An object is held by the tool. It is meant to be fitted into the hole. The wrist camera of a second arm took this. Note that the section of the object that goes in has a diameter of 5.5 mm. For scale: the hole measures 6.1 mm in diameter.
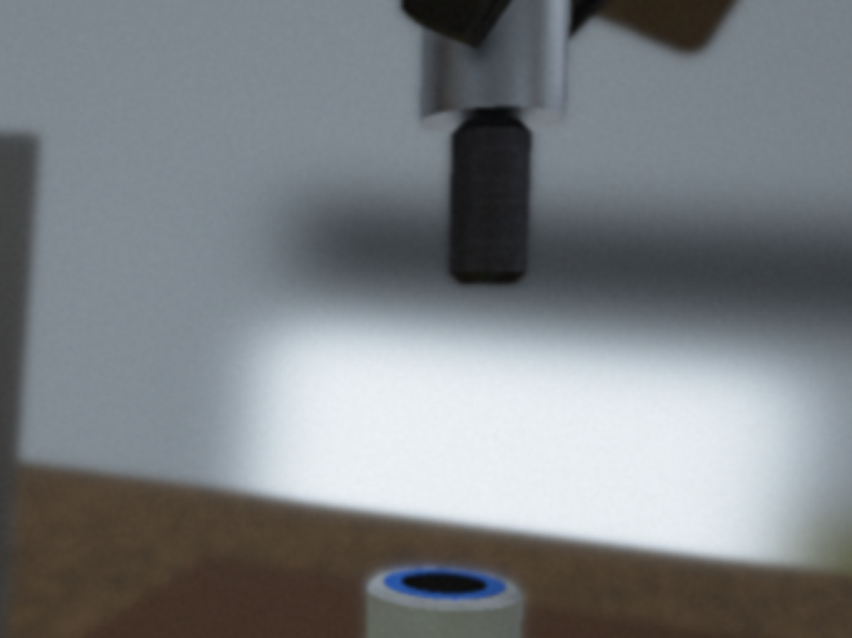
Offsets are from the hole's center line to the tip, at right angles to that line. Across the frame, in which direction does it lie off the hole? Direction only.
right
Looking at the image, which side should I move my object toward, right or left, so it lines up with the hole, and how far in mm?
Left, 2 mm
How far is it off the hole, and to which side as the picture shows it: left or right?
2 mm to the right
